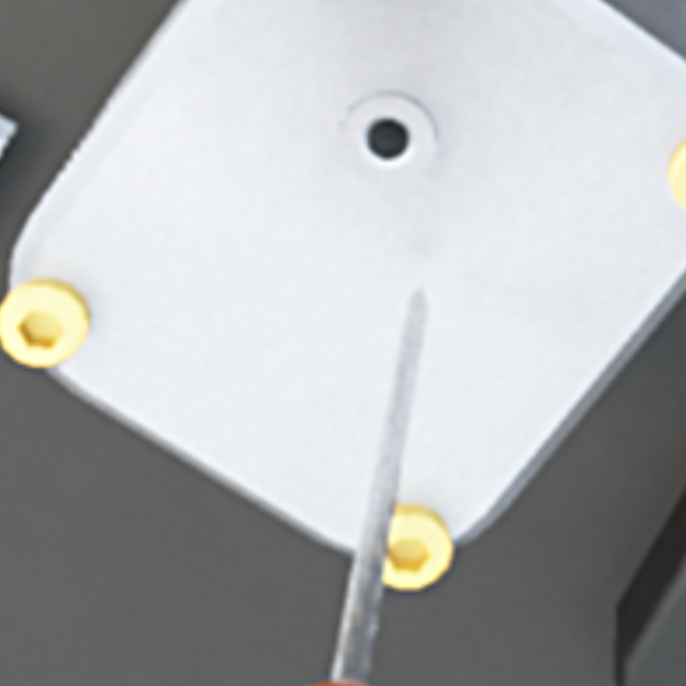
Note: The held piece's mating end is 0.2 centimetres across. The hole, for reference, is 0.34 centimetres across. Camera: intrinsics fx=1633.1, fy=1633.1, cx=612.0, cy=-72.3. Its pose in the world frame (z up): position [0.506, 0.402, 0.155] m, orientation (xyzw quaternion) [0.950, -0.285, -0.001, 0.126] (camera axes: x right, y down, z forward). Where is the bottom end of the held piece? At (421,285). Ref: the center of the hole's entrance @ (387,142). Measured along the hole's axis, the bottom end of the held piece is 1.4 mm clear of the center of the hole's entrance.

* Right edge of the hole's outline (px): (410,144)
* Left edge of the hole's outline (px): (365,139)
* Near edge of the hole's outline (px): (390,121)
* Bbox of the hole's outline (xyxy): [365, 121, 410, 163]
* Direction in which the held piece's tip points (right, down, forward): [0.00, -0.41, 0.91]
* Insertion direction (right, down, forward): [-0.07, -0.24, 0.97]
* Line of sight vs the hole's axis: 21.6°
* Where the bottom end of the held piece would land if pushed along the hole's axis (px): (422,277)

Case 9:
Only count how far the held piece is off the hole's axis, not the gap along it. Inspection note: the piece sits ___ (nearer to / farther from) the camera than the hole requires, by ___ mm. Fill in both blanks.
Farther from, 10.8 mm

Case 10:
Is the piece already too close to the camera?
No

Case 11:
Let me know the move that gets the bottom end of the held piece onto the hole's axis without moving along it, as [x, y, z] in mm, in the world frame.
[4.2, 10.7, 0.0]

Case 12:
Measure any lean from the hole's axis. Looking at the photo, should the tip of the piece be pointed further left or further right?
It should be pointed further left.

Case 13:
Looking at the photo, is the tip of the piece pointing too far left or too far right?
It's pointing too far right.

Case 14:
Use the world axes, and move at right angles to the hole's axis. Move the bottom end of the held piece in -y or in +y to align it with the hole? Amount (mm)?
10.7 mm +y

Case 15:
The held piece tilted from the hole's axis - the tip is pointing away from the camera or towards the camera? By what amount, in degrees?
10.9° towards

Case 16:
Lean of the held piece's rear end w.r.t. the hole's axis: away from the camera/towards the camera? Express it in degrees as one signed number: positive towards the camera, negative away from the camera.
-10.9

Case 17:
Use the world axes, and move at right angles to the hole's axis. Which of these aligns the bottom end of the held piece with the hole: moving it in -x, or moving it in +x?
+x
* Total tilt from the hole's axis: 11.2°
